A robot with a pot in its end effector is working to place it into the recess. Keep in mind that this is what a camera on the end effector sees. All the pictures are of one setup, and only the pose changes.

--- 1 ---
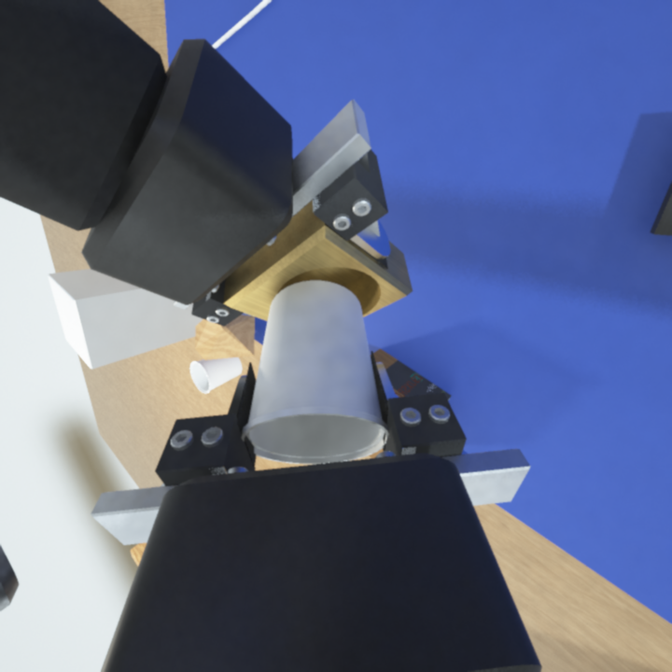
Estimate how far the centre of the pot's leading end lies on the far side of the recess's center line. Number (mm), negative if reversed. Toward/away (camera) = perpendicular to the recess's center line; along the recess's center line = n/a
0.4
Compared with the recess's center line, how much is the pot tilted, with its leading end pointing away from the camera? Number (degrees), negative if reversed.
11

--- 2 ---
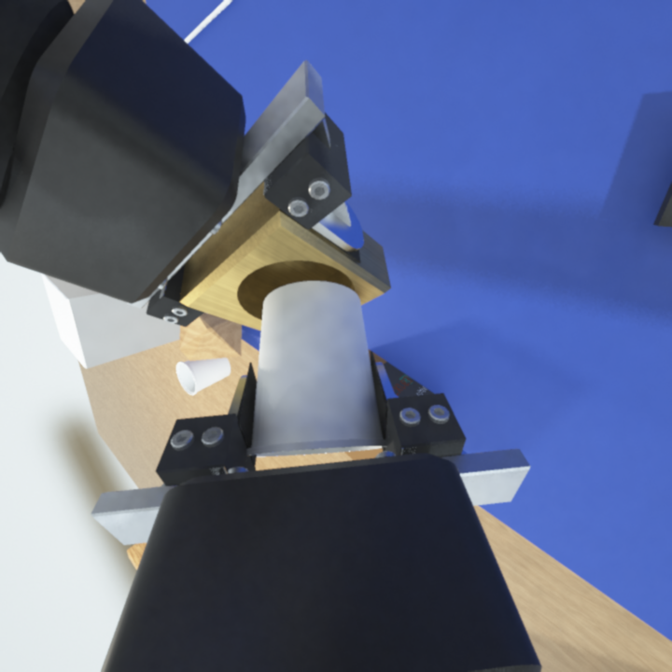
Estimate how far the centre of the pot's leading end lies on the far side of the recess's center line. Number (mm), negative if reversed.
4.4
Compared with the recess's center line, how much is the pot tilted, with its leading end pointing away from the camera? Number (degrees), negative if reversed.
-4

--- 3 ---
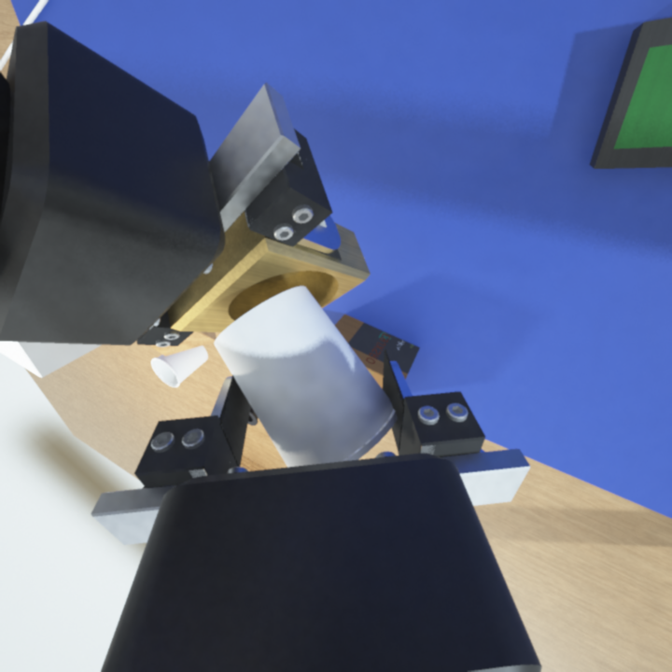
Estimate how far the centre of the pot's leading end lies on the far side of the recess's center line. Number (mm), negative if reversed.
-8.6
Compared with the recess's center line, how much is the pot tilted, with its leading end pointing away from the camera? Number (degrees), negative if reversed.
-12

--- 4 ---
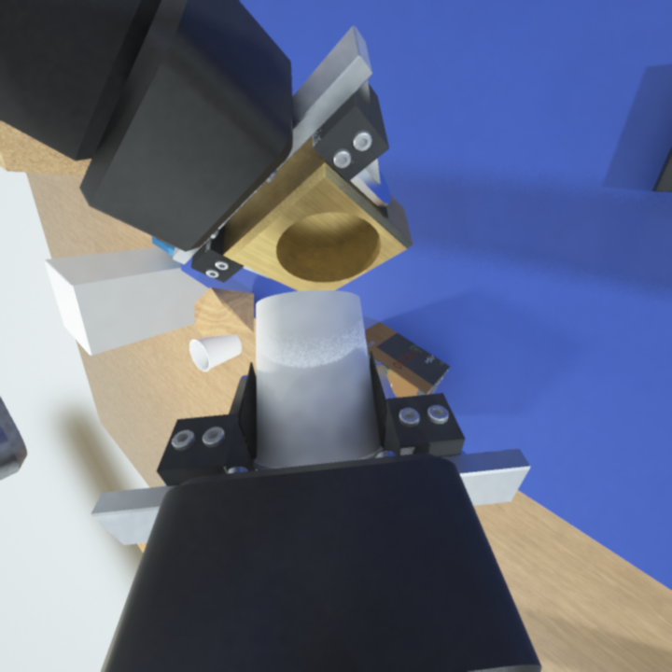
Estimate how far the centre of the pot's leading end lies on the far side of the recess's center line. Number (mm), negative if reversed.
-6.1
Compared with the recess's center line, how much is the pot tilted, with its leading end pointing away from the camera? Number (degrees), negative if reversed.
-18

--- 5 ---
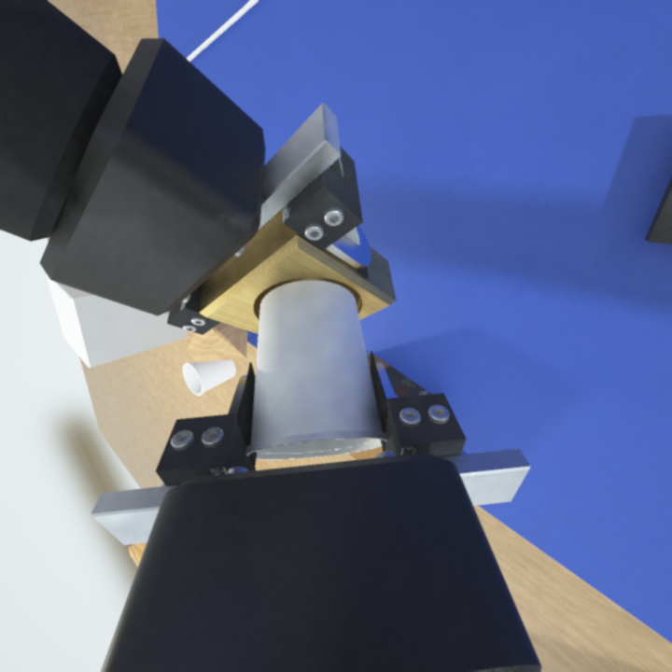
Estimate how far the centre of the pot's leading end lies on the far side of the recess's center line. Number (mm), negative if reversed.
-2.9
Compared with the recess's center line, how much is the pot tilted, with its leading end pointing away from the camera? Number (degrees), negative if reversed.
0
